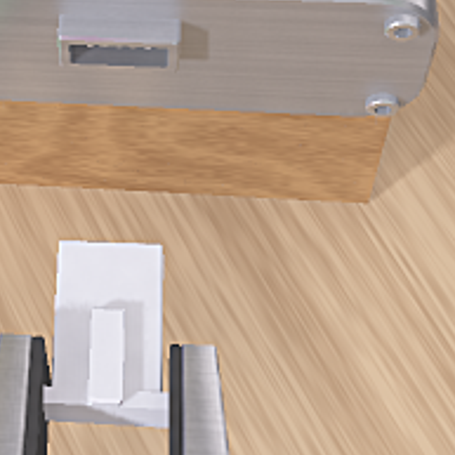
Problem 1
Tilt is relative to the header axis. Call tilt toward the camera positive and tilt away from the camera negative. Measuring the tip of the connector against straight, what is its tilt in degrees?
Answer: -5.0°

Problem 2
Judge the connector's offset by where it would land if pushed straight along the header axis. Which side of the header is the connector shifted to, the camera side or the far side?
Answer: The camera side, 2 mm.
